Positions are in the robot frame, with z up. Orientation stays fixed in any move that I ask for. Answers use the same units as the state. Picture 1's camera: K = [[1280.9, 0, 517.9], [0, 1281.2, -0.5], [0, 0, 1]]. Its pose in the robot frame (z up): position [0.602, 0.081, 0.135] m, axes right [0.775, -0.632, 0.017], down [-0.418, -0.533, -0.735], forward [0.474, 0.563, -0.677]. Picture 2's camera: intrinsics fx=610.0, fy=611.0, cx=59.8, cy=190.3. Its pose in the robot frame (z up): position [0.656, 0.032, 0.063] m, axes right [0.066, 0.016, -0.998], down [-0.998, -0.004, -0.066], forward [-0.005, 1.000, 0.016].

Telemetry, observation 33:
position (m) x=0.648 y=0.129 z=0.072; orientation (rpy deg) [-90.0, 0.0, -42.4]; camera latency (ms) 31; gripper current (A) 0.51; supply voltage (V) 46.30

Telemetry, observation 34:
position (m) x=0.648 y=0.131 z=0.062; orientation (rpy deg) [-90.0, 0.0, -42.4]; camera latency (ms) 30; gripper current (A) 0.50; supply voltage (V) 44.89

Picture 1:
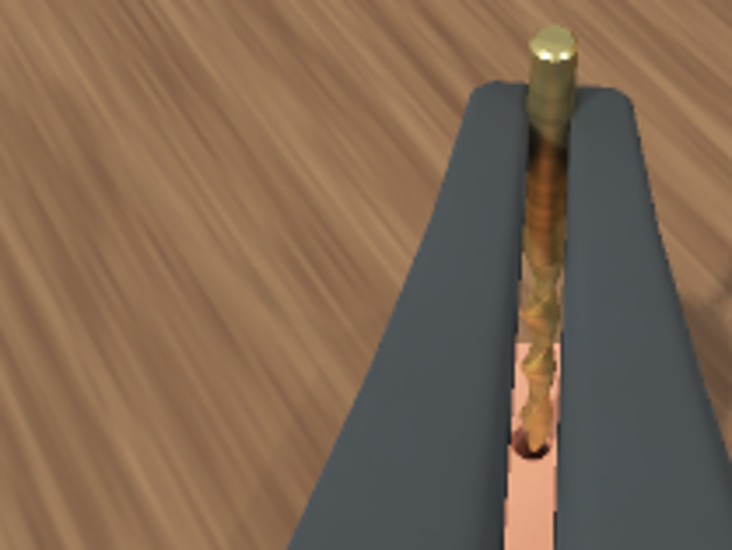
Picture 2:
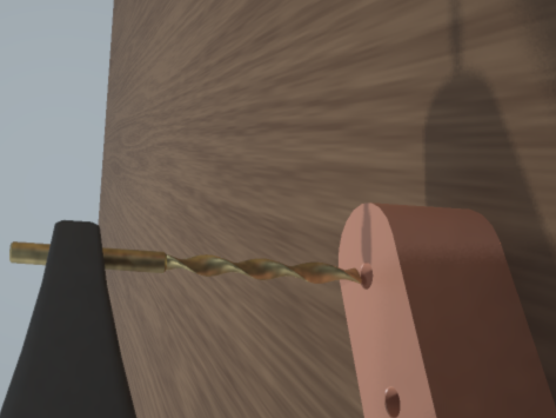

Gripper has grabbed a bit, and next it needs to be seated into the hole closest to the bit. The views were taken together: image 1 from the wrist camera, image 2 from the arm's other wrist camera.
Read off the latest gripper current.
0.50 A
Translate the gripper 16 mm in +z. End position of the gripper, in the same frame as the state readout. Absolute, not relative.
x=0.648 y=0.131 z=0.078
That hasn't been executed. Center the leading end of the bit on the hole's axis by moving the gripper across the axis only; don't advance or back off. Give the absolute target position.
x=0.648 y=0.131 z=0.062
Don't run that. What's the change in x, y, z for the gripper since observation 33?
x=0.000 y=0.002 z=-0.010
